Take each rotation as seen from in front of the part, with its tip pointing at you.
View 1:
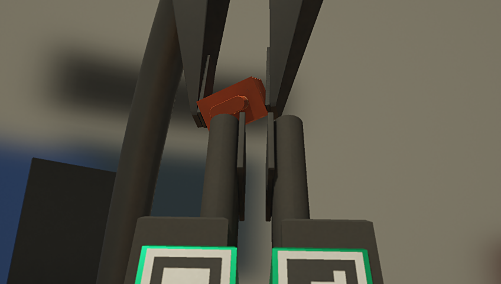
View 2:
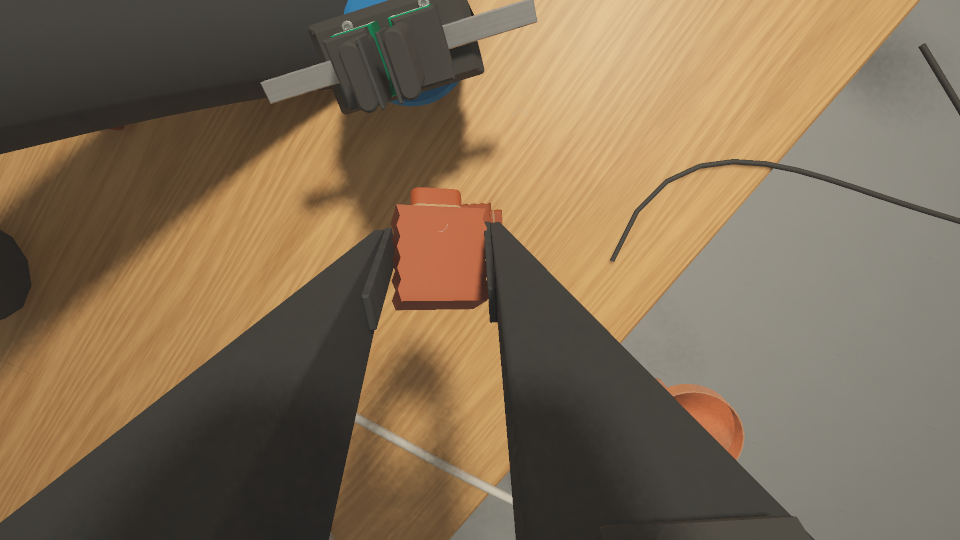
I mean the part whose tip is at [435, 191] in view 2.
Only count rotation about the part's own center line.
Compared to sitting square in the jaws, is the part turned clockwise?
No
